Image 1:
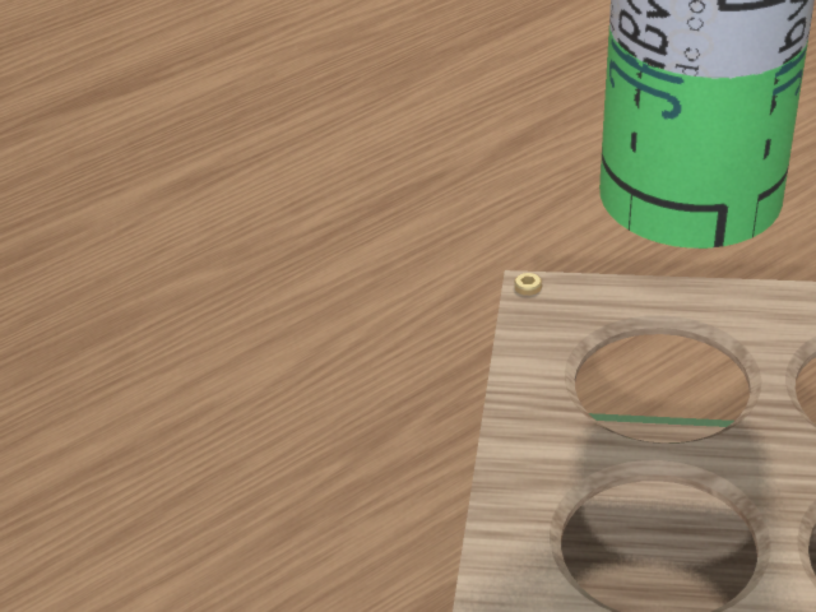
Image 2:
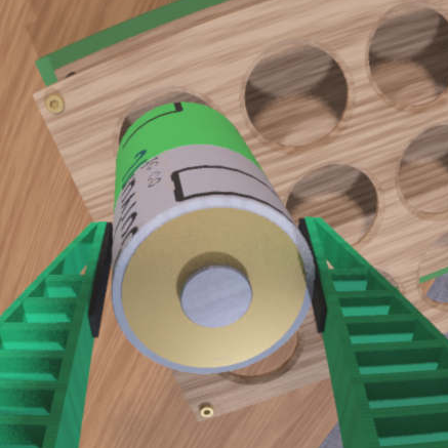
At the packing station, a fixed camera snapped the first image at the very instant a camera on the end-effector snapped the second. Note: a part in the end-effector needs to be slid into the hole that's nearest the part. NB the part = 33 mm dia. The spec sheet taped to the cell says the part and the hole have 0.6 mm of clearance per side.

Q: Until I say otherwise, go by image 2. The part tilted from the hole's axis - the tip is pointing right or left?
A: left
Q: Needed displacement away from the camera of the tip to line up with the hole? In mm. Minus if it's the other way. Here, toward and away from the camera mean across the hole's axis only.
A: 6.2
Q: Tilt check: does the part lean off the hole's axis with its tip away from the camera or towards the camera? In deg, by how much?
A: 0.9 deg towards
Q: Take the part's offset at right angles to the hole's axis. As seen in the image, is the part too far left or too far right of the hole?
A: Too far right
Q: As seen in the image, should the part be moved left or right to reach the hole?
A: Left
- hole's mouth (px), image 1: x=662, y=376
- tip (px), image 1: x=690, y=194
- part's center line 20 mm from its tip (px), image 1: x=700, y=100
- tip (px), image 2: x=181, y=165
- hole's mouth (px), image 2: x=172, y=144
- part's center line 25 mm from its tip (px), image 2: x=192, y=204
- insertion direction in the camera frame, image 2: [-0.08, -0.48, 0.88]
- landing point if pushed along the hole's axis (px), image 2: x=176, y=125
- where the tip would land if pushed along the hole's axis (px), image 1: x=680, y=359
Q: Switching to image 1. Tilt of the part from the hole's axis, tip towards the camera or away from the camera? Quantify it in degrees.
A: 1.4 deg away
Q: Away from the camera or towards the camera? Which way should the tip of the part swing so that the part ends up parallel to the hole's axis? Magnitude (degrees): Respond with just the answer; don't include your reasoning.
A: 1.4 deg towards
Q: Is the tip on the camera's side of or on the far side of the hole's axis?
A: far side
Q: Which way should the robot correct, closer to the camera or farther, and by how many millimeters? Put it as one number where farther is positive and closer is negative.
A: -5.6 mm
